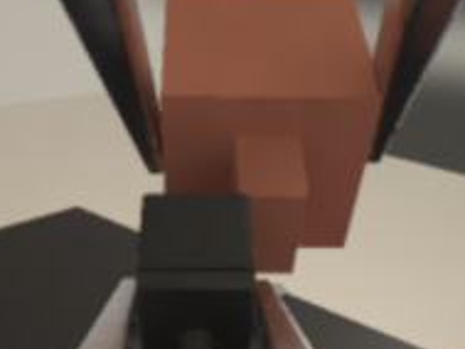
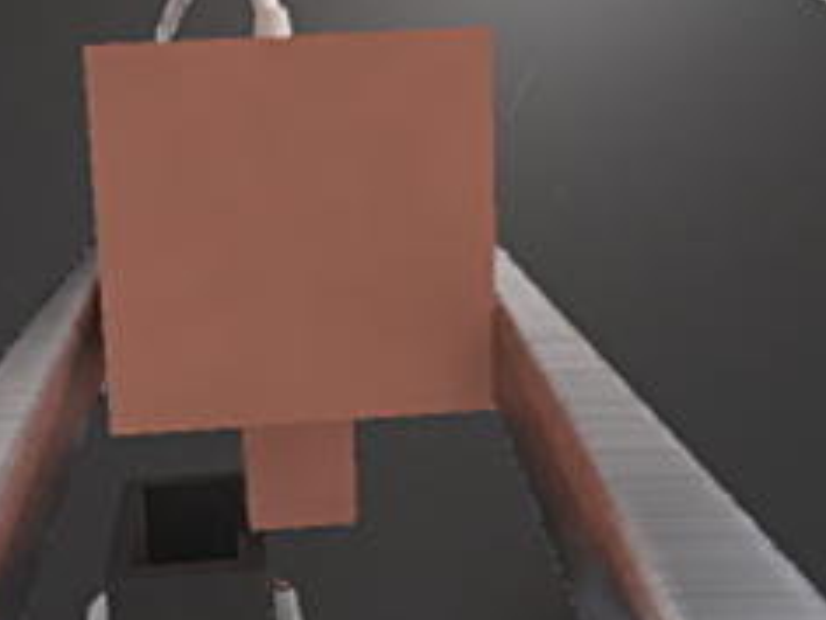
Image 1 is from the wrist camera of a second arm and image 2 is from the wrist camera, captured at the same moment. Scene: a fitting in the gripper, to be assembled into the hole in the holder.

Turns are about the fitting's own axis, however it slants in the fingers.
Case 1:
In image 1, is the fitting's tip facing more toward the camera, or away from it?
toward
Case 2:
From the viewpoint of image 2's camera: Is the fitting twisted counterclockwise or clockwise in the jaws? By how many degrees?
5 degrees counterclockwise
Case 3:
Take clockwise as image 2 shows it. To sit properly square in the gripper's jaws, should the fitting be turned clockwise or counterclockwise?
clockwise
